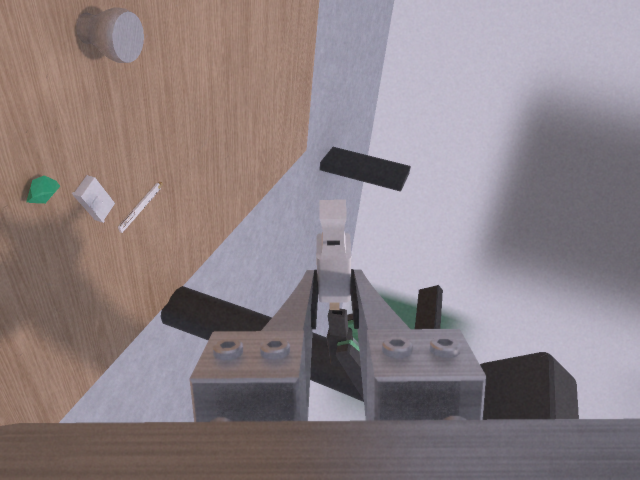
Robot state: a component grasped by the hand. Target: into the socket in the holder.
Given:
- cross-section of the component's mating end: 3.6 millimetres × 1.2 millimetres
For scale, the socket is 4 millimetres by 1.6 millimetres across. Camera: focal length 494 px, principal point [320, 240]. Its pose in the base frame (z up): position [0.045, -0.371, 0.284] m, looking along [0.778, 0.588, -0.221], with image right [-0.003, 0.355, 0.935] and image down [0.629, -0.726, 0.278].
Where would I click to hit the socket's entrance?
[337, 312]
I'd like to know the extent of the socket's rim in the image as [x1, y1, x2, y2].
[331, 309, 342, 314]
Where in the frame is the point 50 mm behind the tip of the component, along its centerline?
[333, 214]
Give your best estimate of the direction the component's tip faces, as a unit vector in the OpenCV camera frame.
[0.03, 0.65, 0.76]
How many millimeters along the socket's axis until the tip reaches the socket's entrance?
7 mm
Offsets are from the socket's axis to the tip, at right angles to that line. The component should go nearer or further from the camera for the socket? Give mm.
Further, 3 mm.
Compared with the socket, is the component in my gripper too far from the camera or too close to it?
It's too close to the camera.
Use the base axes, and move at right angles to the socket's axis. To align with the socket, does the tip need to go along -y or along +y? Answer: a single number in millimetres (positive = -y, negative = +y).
-3
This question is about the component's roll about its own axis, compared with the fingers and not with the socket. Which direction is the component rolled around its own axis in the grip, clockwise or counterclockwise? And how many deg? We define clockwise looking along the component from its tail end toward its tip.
Can't tell exactly from this view: probably between 20° clockwise and 10° counterclockwise. I'd look again from closer, or from another side.
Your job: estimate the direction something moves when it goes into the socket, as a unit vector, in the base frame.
[0.99, -0.04, 0.11]
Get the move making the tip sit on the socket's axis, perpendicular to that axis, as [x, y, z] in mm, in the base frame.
[0.2, 3.0, -0.6]
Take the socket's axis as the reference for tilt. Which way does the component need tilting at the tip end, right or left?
Right
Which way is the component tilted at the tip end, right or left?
Left
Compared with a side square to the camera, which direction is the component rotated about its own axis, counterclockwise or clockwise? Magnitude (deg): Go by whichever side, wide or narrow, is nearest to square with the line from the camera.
Can't tell exactly from this view: probably between 25° clockwise and 6° counterclockwise. A closer look or another angle would help.
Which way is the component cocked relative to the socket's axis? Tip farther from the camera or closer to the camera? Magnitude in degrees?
farther, 3°
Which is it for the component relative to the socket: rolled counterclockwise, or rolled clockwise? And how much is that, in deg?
Hard to tell from this view: probably between 15° clockwise and 16° counterclockwise. I'd look again from closer, or from another side.
